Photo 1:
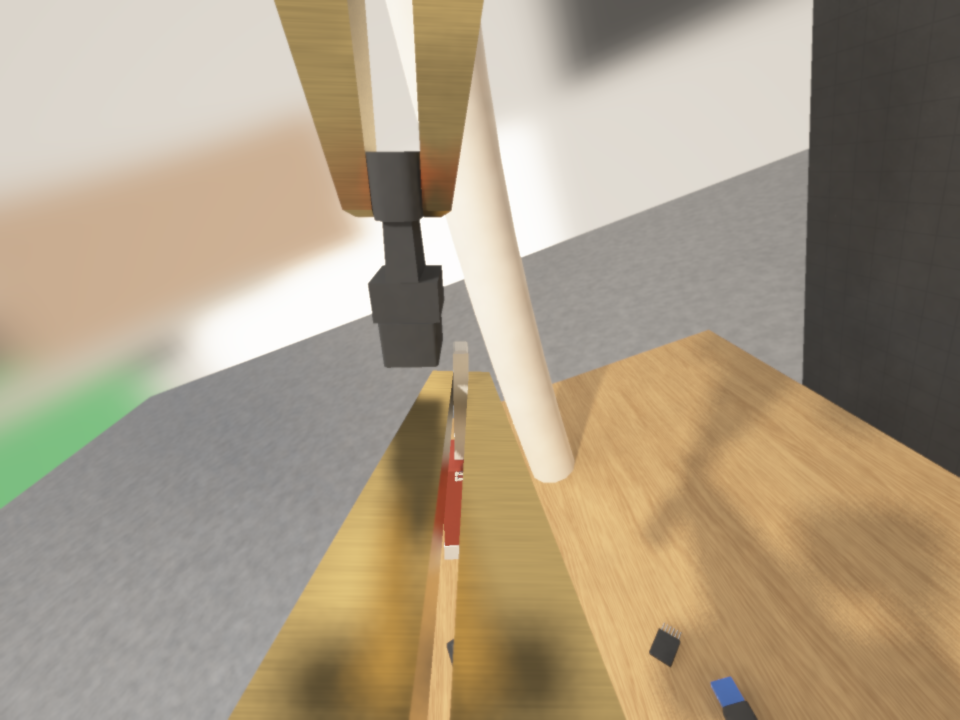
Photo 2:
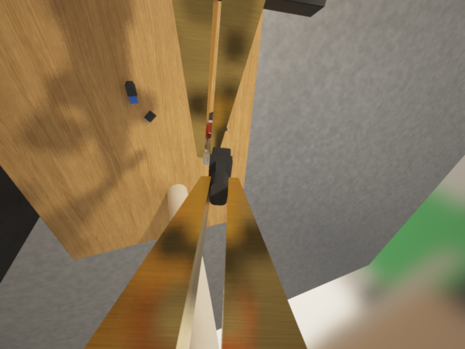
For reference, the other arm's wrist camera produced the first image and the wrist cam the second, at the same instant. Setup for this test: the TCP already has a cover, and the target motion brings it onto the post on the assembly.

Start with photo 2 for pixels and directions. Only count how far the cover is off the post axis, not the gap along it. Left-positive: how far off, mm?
-10.9 mm
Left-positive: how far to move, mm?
10.9 mm
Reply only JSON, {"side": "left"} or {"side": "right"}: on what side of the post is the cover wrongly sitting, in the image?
{"side": "right"}
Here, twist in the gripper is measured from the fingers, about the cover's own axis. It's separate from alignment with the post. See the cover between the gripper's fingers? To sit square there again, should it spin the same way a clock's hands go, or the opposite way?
It should spin the opposite way to a clock's hands, by 3°.
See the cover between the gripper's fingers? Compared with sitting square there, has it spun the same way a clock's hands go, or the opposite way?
It has spun the same way as a clock's hands, by 3°.
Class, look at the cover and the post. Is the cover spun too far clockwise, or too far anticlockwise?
clockwise
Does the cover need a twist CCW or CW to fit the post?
It needs a 3° twist CCW.
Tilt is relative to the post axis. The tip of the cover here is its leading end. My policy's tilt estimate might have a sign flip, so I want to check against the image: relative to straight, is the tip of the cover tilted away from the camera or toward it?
The tip is tilted away from the camera.
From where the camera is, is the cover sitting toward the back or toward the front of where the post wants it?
front
